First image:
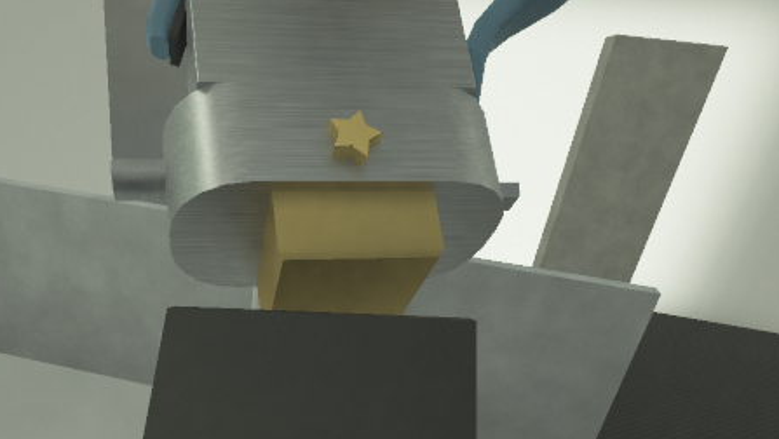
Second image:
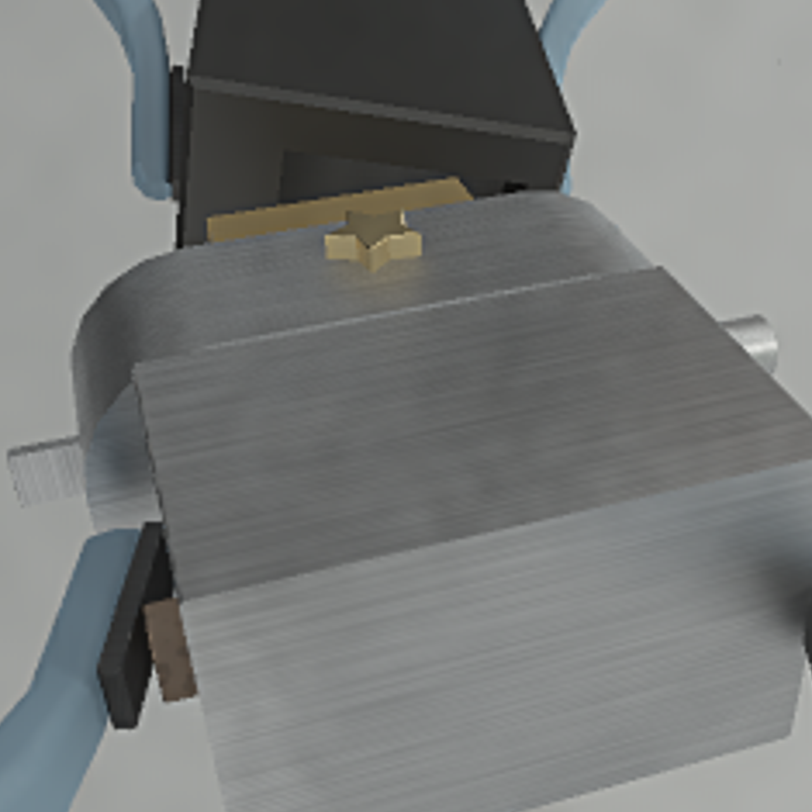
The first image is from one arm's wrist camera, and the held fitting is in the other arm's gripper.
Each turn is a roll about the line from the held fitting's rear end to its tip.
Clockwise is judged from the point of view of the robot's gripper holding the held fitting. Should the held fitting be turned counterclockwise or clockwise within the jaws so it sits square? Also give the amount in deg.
1° clockwise
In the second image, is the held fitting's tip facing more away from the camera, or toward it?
away
